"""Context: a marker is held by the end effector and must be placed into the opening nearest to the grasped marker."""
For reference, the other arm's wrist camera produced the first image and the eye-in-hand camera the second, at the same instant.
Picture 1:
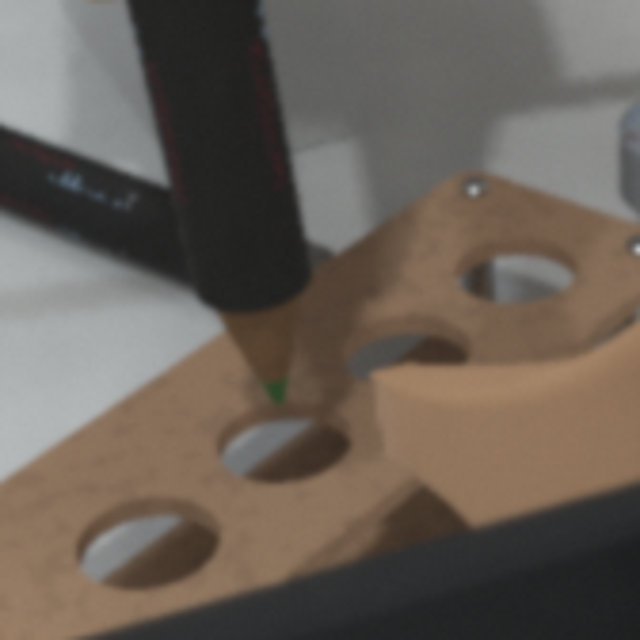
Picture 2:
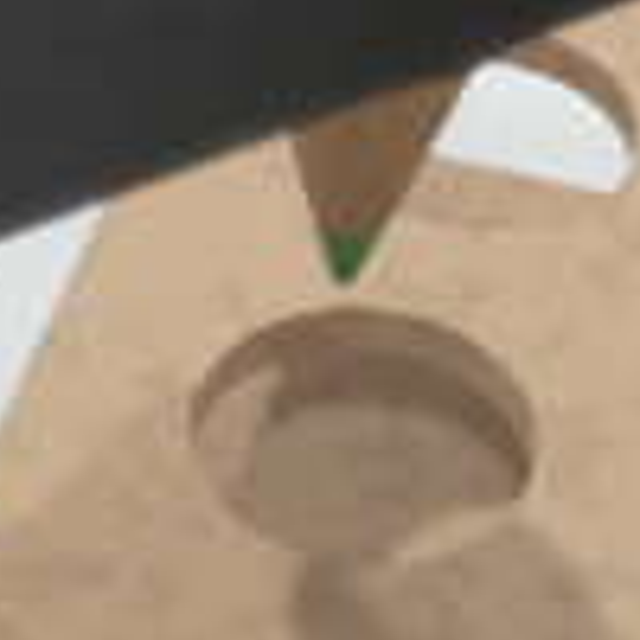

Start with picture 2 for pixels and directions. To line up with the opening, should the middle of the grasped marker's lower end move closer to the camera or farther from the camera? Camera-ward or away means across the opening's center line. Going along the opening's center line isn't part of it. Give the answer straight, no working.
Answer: Closer
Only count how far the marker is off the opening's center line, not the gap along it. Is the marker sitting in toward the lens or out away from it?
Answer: out
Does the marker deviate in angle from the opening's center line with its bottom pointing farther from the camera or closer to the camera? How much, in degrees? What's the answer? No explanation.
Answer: Closer, 2°
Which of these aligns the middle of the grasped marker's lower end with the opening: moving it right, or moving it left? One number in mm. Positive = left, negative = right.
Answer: -1.4
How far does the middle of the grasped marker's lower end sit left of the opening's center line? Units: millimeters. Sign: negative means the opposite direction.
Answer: 1.4
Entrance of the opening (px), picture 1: [284, 441]
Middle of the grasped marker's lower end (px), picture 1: [278, 401]
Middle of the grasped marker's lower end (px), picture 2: [342, 274]
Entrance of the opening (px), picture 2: [363, 431]
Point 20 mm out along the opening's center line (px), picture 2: [385, 101]
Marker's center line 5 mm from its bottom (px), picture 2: [353, 190]
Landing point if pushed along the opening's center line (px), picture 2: [335, 394]
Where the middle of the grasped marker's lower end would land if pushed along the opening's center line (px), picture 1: [286, 454]
